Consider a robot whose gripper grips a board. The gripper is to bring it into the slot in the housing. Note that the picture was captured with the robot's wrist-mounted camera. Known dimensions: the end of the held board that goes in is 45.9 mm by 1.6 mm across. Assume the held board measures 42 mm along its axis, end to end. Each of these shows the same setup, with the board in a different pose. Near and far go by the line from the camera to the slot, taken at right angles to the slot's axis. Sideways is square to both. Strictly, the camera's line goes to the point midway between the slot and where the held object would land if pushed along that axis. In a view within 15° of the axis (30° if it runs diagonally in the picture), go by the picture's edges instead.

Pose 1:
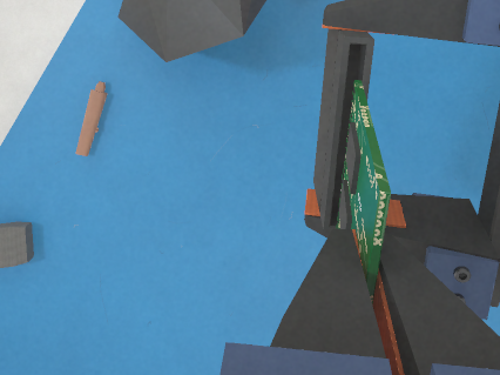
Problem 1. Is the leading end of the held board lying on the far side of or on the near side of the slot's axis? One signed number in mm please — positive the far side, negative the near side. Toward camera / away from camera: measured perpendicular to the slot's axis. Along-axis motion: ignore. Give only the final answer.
5.5
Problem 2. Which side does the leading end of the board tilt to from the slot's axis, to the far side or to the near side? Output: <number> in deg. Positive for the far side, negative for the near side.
-1
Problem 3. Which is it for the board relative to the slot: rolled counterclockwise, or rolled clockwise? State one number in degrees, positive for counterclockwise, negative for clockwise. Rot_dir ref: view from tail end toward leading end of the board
0
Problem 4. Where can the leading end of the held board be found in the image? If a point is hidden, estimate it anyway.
[346, 168]
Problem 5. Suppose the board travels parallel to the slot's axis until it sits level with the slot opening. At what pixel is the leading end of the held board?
[344, 162]

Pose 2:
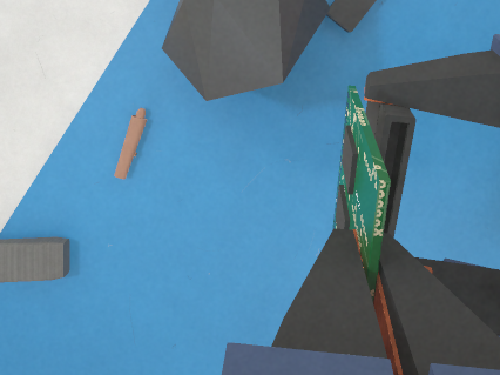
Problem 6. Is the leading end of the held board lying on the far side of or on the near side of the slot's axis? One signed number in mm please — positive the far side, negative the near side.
-12.8
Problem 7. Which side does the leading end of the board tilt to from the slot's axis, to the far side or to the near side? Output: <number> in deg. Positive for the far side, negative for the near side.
0
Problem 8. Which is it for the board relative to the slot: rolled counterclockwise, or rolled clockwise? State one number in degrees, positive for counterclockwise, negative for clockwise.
2
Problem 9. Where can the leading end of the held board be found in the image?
[341, 175]
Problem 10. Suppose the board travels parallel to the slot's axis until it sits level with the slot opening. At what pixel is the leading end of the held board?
[341, 173]

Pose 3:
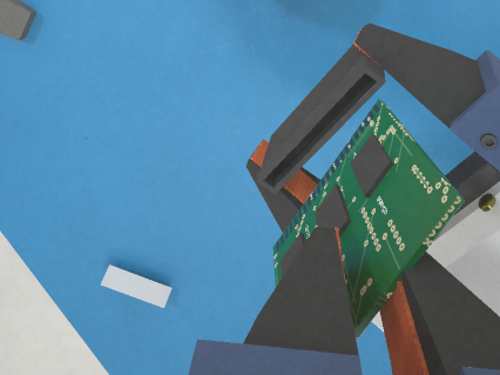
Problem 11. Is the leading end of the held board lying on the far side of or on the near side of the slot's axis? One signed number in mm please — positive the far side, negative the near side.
-2.2
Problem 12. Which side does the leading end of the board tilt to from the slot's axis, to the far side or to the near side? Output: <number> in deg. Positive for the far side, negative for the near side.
13
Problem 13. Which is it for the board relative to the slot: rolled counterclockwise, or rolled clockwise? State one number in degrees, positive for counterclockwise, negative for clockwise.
3
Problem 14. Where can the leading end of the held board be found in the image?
[326, 176]
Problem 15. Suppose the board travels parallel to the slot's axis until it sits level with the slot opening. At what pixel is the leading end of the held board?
[332, 131]
